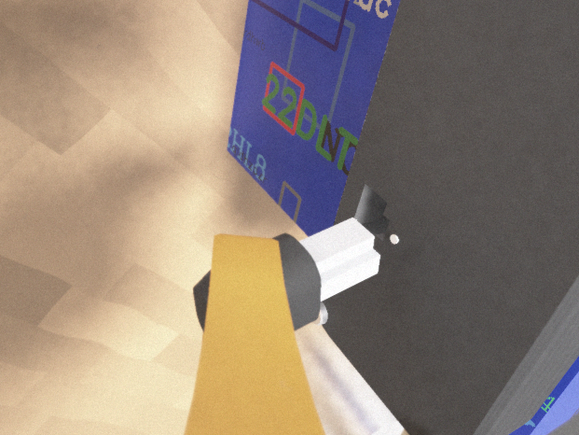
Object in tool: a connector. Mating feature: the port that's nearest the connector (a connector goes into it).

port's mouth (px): (368, 215)
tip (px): (361, 247)
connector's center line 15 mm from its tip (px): (301, 275)
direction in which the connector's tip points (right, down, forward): [0.87, -0.33, 0.36]
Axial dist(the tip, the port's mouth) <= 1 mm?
no
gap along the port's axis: 9.2 mm
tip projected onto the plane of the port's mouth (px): (394, 236)
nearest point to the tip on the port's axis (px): (336, 224)
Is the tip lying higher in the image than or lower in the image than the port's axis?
lower
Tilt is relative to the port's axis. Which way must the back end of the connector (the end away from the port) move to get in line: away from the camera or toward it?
Toward it
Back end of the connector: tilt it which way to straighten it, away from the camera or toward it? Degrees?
Toward the camera, 9°
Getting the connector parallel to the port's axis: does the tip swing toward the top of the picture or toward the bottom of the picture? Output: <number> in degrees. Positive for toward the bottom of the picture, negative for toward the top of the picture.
7
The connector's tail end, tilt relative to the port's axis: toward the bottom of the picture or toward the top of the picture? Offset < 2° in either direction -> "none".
down
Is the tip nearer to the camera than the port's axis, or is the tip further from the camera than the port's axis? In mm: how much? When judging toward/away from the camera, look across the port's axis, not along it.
nearer, 5.8 mm
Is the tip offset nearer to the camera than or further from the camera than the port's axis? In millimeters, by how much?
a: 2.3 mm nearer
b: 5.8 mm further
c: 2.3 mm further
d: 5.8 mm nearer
d
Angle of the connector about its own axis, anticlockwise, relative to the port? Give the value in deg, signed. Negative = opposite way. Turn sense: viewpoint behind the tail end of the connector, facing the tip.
2
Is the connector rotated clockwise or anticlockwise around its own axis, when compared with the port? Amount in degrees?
anticlockwise, 2°
